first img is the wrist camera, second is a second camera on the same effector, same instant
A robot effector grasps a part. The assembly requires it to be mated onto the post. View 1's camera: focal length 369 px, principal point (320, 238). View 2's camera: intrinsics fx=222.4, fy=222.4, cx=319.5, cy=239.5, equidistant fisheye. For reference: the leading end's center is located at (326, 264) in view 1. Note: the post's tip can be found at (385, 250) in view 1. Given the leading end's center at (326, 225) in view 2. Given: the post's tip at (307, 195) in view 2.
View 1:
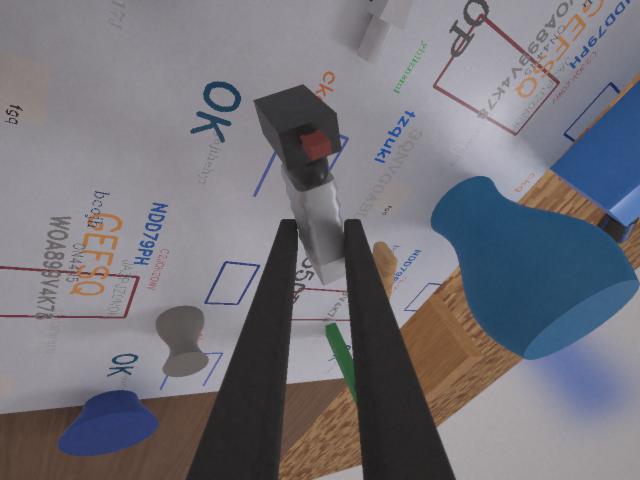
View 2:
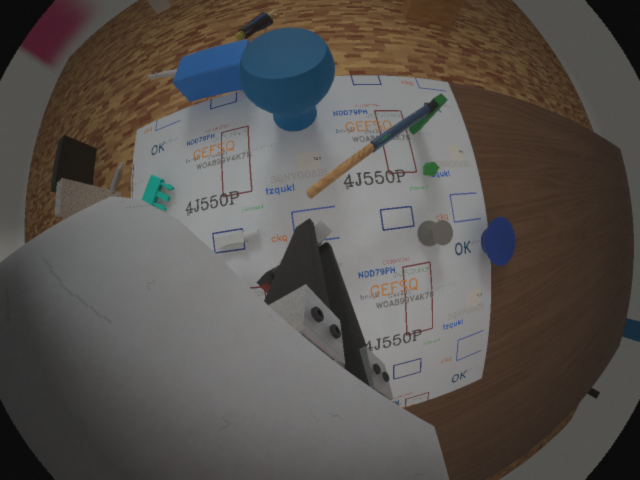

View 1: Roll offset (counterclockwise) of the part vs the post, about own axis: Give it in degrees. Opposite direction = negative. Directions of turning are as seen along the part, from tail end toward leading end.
2
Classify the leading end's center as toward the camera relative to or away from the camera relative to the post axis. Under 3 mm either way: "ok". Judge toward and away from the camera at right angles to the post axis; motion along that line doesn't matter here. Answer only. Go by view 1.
Toward
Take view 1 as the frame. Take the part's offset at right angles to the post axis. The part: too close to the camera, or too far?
Too close
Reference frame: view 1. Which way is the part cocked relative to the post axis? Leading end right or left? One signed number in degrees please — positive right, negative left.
8
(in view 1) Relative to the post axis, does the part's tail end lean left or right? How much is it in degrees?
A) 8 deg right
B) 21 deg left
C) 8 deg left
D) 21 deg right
C
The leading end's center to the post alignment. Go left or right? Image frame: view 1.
Right
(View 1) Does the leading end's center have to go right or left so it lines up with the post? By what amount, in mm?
Right, 21.9 mm
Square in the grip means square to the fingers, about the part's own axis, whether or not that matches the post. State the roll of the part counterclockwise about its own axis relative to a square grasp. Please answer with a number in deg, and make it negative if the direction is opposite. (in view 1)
23
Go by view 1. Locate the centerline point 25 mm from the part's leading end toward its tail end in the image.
(315, 212)
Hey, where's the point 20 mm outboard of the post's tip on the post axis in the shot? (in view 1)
(392, 212)
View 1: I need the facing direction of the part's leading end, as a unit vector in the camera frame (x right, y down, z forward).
[0.16, 0.71, 0.68]
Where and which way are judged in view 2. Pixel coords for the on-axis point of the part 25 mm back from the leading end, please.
(302, 251)
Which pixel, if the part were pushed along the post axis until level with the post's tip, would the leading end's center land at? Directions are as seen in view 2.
(330, 223)
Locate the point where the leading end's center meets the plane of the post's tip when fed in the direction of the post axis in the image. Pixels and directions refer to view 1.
(326, 269)
